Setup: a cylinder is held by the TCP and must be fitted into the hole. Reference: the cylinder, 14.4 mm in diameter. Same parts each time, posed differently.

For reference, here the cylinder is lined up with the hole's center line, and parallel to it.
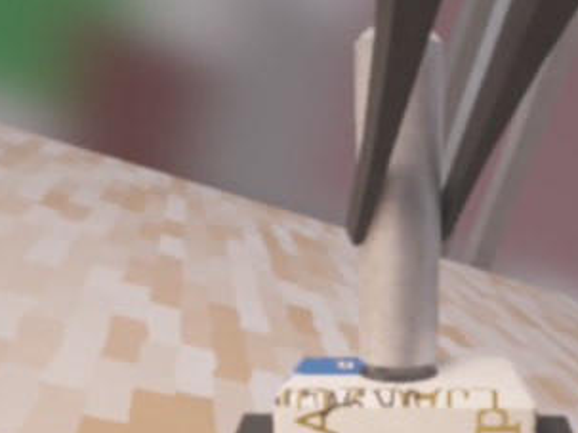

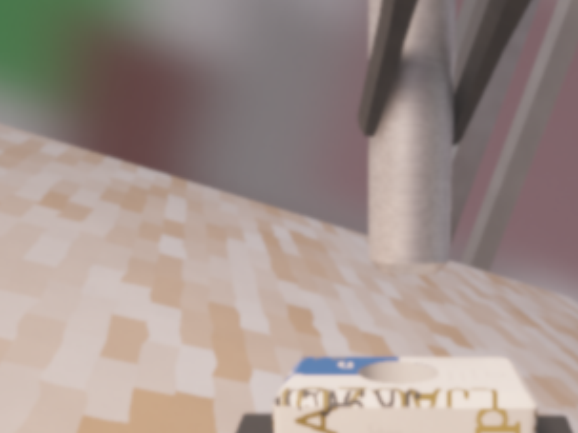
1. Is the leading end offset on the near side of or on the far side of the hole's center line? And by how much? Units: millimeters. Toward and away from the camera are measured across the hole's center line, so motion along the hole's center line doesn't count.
2.7 mm to the far side
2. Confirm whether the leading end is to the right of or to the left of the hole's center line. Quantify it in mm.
1.9 mm right
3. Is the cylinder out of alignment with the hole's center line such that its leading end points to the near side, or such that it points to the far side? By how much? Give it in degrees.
4° to the near side
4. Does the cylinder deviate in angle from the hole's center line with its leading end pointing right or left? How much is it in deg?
0°
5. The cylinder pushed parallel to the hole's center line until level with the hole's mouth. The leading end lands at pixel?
[408, 368]

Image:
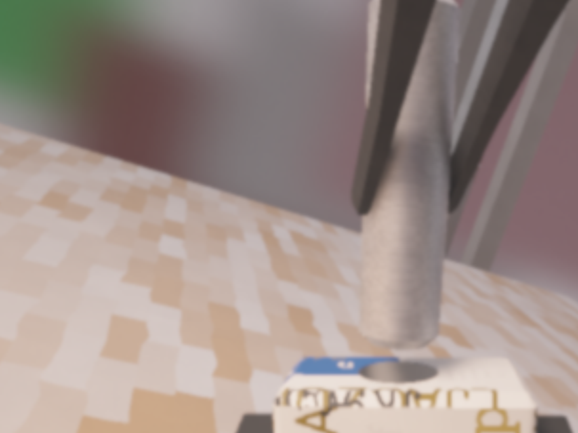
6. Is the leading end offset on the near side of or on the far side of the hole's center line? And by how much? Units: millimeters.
1.9 mm to the near side
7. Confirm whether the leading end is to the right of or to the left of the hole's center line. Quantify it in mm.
0.0 mm
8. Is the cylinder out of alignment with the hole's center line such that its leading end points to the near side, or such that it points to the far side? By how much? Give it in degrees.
0°
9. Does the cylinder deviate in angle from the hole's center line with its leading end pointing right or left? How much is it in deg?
3° left
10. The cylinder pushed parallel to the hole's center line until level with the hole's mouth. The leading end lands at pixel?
[398, 374]

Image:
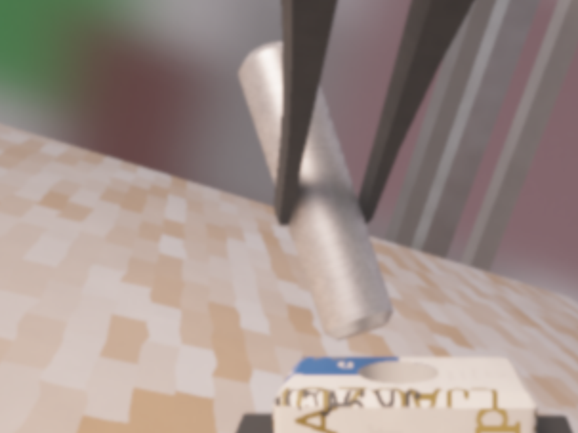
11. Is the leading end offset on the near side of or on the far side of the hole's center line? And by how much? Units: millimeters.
10.3 mm to the far side
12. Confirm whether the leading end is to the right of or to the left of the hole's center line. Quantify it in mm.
6.9 mm left
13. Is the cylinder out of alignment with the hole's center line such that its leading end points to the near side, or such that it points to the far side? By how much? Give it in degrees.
17° to the near side
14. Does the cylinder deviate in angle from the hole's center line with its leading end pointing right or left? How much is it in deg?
18° right
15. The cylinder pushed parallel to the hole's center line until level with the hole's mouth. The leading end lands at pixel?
[362, 357]

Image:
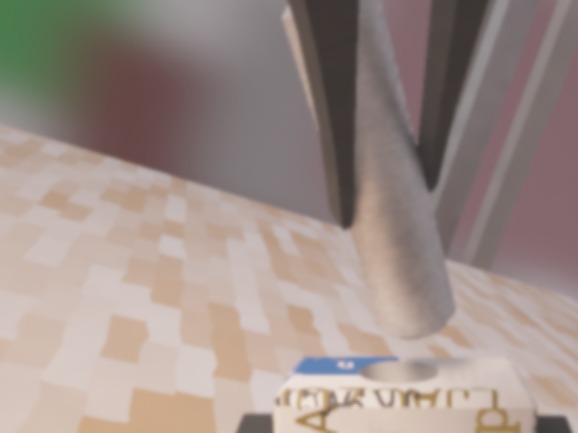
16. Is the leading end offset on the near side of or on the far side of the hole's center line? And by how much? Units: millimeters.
2.7 mm to the far side
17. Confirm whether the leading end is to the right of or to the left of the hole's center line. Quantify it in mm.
4.1 mm right
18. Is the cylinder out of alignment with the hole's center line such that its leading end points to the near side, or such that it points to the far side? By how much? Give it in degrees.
15° to the far side
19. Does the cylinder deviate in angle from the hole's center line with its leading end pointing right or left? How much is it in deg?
15° right
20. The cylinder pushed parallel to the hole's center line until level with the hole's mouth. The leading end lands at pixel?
[420, 368]

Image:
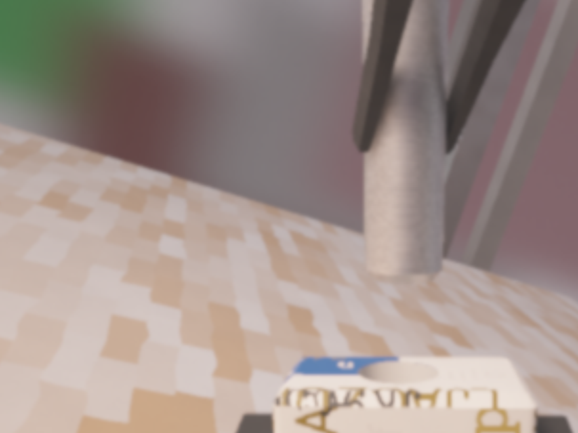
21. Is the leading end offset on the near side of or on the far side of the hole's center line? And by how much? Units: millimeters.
6.3 mm to the far side
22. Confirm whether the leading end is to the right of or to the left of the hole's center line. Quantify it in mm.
0.9 mm right
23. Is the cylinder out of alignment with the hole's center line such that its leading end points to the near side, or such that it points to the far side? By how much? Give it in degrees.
0°
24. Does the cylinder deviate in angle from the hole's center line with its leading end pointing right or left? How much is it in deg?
0°
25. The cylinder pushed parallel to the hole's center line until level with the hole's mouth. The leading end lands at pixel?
[402, 363]
